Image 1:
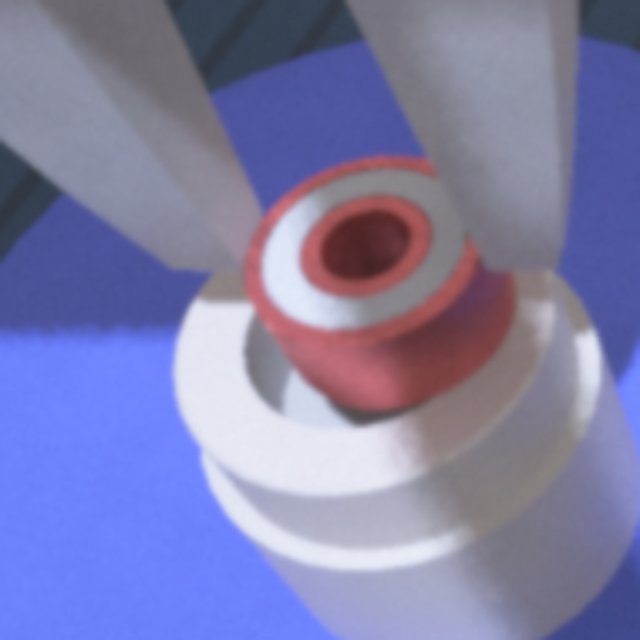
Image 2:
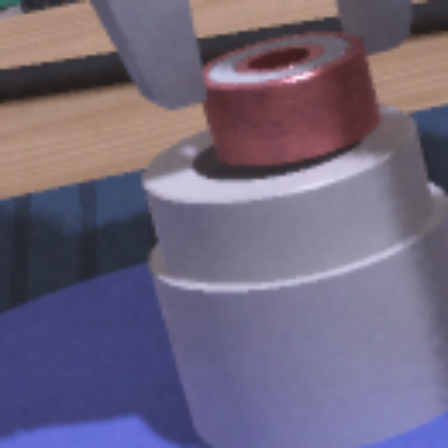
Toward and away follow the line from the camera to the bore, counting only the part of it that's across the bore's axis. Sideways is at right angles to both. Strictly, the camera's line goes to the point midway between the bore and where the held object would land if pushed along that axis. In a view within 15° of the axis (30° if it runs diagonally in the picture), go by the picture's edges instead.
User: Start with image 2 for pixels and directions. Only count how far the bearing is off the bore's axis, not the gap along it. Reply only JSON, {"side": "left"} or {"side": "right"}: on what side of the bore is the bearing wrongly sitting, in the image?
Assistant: {"side": "right"}
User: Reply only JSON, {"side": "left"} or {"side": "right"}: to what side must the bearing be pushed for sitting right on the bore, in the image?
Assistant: {"side": "left"}
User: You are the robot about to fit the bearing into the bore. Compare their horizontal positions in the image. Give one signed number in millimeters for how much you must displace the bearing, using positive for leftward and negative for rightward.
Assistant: +2.9 mm
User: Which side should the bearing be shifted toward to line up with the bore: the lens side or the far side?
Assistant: the lens side
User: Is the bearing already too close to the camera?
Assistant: No
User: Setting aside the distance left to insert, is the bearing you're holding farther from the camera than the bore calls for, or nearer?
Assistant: Farther
